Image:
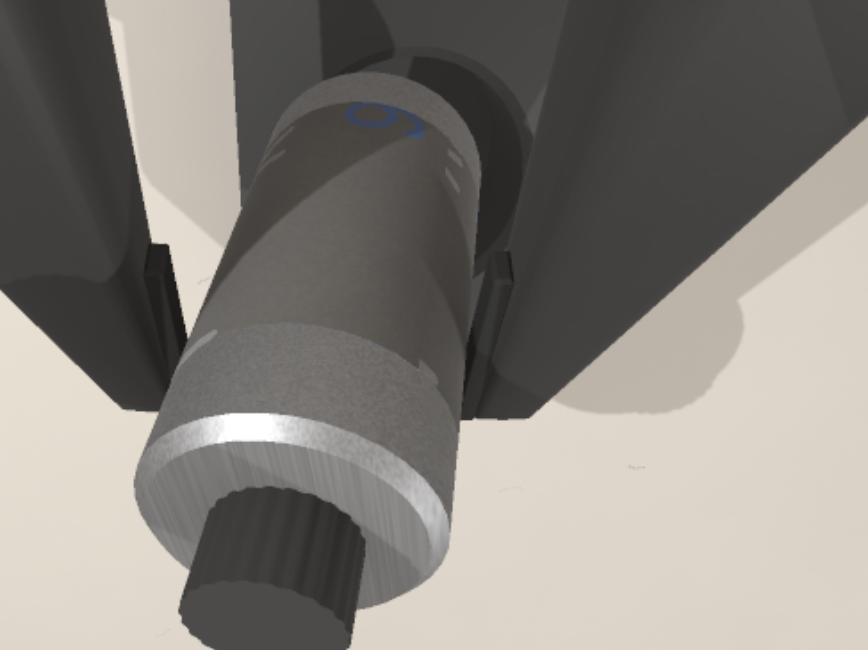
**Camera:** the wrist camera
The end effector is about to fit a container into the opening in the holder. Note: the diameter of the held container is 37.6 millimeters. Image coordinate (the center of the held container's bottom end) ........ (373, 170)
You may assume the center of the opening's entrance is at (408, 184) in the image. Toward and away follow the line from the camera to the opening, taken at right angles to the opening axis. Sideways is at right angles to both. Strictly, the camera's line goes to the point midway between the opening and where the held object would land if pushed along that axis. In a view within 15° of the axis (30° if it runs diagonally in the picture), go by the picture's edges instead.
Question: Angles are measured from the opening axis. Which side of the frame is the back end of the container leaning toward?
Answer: Left
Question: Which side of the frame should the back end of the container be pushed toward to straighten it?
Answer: Right
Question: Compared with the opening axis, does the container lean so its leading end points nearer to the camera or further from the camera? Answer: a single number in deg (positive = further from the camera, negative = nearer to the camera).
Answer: -8
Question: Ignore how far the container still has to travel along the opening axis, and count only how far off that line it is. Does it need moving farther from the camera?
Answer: Yes.
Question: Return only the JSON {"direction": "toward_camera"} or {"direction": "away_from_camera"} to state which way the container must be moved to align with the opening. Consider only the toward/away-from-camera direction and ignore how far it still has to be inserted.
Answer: {"direction": "away_from_camera"}
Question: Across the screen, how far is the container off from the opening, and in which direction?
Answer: 5 mm to the left
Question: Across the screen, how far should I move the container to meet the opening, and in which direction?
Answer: 5 mm to the right
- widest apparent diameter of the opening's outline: 242 px
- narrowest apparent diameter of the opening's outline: 224 px
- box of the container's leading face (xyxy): [281, 78, 468, 248]
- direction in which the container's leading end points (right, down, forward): [0.17, -0.74, 0.66]
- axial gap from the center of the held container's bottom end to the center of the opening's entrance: 10 mm
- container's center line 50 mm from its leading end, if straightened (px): (417, 285)
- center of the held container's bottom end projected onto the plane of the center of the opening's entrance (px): (367, 154)
